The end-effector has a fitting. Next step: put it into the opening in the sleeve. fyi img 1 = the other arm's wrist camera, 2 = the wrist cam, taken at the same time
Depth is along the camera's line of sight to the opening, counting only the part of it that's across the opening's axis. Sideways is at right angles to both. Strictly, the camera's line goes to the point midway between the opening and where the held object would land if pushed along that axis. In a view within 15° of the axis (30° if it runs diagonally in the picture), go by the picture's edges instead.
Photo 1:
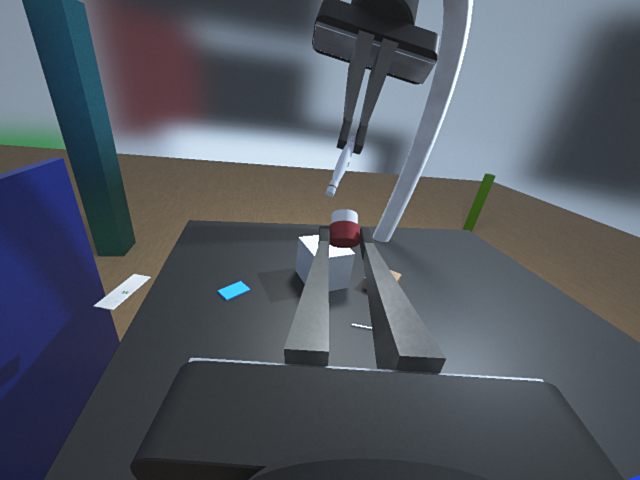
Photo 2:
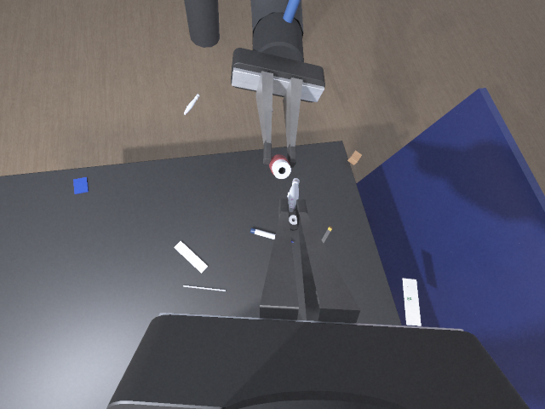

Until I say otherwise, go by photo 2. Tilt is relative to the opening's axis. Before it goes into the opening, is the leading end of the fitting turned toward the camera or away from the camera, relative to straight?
away

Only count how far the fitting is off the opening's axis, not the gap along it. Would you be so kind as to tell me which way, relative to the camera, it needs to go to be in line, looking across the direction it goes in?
Toward the camera

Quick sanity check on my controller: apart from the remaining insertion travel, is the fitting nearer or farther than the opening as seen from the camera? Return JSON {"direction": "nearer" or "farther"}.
{"direction": "farther"}

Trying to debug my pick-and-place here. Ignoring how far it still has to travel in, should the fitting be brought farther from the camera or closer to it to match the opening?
Closer

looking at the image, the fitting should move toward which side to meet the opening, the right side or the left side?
the left side

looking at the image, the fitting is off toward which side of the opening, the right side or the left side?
the right side

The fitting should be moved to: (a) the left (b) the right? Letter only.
a

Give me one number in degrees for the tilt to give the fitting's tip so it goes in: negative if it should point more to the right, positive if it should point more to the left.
+16°

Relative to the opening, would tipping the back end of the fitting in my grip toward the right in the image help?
Yes

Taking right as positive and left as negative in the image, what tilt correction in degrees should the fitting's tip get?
-16°
